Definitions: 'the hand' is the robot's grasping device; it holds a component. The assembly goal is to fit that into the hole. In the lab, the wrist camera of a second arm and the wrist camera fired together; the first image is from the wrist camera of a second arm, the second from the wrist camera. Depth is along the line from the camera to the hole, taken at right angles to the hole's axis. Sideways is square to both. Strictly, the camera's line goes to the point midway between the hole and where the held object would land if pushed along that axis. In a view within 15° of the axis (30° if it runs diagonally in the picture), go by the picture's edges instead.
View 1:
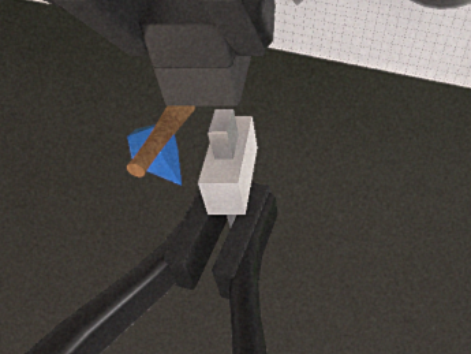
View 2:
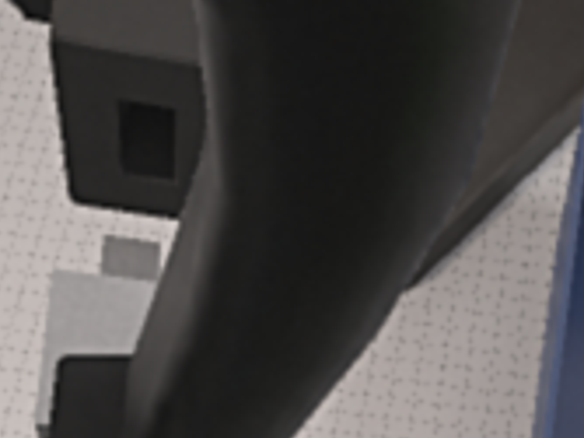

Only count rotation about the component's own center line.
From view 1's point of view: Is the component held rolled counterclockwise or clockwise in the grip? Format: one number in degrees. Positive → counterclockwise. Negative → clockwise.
13
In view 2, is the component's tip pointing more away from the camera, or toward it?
Away
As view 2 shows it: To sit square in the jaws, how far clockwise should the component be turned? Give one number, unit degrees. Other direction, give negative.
-13
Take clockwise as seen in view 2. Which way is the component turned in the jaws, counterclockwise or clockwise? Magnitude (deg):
Clockwise, 13°
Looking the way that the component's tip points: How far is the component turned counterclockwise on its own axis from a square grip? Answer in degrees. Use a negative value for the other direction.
-13
